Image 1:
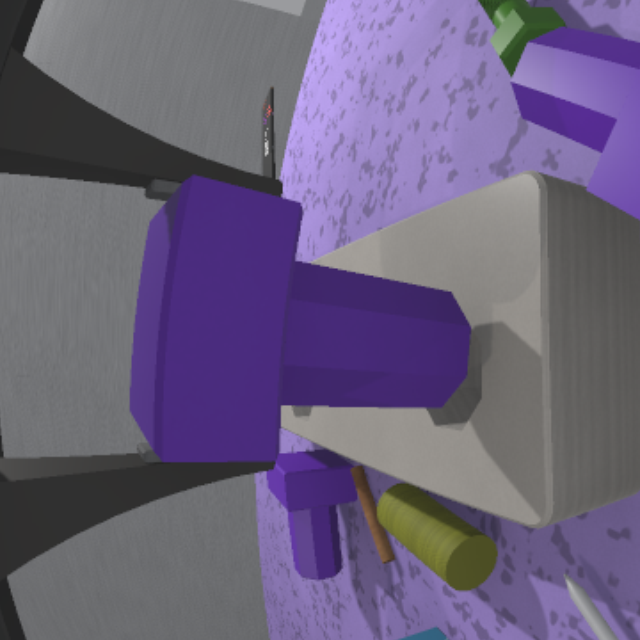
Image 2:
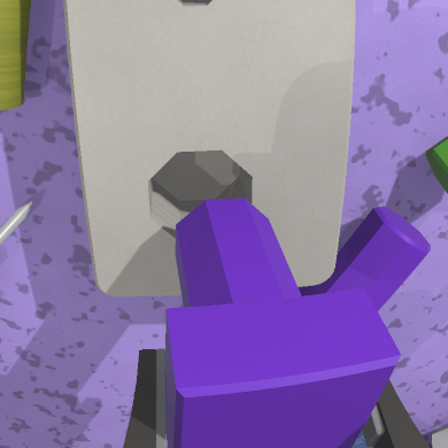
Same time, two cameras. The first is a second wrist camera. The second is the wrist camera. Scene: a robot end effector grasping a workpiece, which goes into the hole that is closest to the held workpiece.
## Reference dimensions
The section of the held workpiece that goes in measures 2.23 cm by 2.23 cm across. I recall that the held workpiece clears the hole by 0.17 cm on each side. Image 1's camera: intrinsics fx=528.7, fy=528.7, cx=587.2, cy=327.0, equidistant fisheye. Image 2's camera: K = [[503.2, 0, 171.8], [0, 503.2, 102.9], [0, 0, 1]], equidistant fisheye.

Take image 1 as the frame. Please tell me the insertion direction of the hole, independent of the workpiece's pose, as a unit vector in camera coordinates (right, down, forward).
[0.66, 0.02, 0.75]
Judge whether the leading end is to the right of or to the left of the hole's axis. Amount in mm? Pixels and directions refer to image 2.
3.6 mm right
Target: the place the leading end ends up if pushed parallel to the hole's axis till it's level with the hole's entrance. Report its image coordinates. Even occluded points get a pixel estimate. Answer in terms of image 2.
(218, 220)
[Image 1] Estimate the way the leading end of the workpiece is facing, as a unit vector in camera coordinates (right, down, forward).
[0.57, 0.11, 0.81]
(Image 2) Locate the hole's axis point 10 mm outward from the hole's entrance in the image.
(203, 218)
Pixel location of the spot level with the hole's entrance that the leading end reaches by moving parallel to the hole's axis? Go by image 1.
(463, 348)
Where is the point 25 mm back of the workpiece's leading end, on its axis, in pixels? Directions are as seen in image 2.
(241, 307)
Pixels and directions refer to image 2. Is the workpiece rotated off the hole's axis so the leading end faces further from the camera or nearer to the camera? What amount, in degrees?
7° nearer
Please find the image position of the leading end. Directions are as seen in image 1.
(435, 349)
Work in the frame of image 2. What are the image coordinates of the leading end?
(220, 234)
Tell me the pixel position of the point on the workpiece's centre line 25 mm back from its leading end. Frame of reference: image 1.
(324, 337)
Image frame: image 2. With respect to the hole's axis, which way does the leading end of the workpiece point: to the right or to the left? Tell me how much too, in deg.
4° left
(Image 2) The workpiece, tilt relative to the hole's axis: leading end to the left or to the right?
Left
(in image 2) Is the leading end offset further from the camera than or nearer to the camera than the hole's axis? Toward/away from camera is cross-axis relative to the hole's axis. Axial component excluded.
Further
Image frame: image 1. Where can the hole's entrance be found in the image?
(446, 369)
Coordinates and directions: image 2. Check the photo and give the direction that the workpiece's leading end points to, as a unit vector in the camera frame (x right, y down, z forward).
[-0.10, -0.39, 0.91]
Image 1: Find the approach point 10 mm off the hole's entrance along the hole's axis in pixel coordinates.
(405, 370)
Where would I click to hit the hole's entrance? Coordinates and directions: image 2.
(200, 198)
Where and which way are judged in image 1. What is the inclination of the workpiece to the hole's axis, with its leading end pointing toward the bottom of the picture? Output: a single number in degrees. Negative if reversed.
5
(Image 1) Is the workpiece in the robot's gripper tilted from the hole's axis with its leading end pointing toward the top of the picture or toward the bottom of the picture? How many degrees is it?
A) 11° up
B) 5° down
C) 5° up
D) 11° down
B
